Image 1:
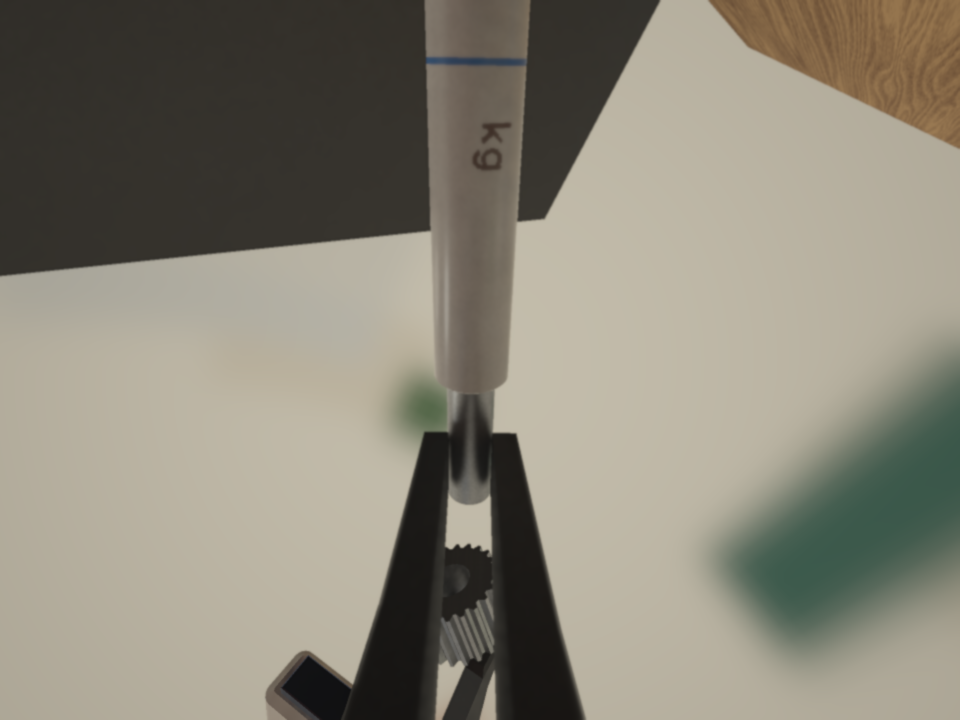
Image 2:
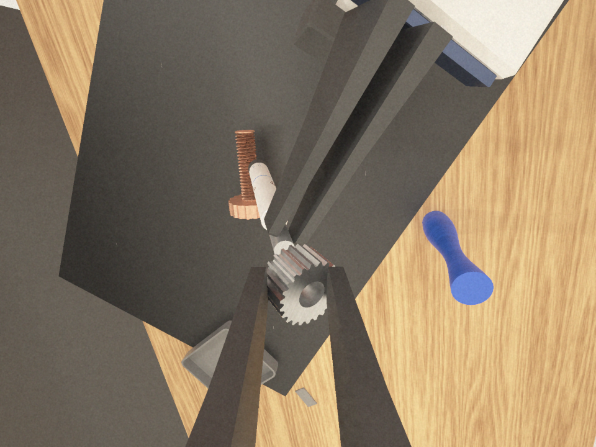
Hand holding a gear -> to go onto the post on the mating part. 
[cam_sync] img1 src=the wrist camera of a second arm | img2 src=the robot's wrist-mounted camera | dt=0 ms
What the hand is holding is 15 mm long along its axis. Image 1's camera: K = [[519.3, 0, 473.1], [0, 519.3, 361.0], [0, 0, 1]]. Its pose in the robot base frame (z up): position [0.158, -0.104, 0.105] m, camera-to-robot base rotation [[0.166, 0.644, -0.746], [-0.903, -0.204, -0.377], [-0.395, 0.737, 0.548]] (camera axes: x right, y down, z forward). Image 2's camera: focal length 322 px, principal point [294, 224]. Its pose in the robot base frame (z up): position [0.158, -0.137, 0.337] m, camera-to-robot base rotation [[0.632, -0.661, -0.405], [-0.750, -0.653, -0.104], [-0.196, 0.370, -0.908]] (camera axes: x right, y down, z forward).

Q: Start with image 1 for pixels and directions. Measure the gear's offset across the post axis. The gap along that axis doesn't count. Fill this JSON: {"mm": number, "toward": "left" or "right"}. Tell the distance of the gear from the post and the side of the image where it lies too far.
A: {"mm": 5.0, "toward": "left"}
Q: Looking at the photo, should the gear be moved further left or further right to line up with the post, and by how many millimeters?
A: Further right, 5.0 mm
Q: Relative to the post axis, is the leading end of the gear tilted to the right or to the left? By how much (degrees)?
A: 17° left
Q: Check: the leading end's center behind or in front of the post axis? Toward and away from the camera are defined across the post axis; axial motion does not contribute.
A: in front
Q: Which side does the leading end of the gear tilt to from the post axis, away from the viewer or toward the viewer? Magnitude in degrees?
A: 10° away
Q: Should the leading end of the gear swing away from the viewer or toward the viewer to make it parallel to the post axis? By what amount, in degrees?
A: 10° toward
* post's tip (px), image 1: [469, 489]
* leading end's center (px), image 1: [449, 580]
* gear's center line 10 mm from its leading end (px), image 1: [460, 607]
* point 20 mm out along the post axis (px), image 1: [468, 544]
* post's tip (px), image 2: [284, 249]
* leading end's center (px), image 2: [291, 273]
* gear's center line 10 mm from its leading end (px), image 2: [304, 287]
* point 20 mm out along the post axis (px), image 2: [292, 273]
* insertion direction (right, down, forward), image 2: [-0.20, -0.45, 0.87]
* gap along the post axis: 28.3 mm
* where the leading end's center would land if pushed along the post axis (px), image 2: [280, 239]
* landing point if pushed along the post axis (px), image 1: [448, 502]
